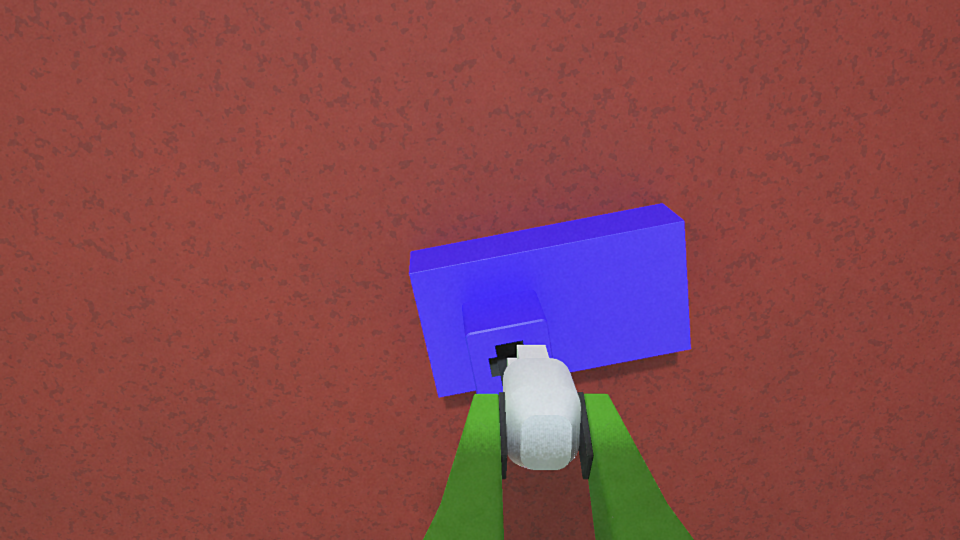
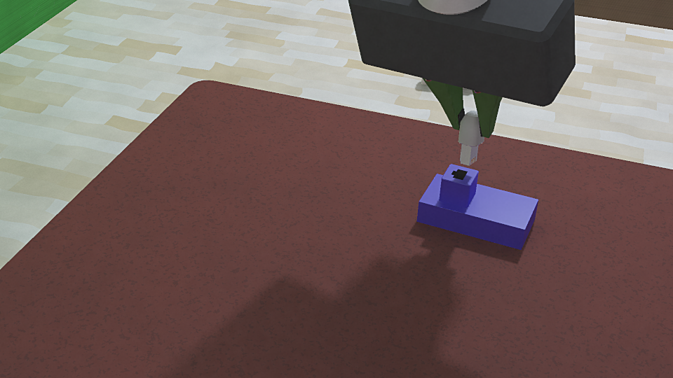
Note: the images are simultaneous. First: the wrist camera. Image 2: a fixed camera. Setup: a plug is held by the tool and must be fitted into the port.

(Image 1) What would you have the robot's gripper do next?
Tilt the plug's tail end 8.9 deg further from the camera, pivoting on its tip. Twist it 10.3 deg anticlockwise, as seen from its tail end. Move the plug 4.0 mm to the left and 3.2 mm further from the camera. Then guide it straight in.
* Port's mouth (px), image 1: (512, 363)
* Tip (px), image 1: (530, 367)
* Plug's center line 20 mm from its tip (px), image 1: (538, 405)
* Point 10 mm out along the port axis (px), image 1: (517, 385)
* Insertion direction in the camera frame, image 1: [-0.07, -0.38, 0.92]
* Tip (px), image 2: (468, 162)
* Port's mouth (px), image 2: (460, 174)
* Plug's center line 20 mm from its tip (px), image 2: (471, 135)
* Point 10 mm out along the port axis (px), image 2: (461, 162)
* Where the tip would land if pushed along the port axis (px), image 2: (467, 173)
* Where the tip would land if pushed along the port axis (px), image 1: (525, 348)
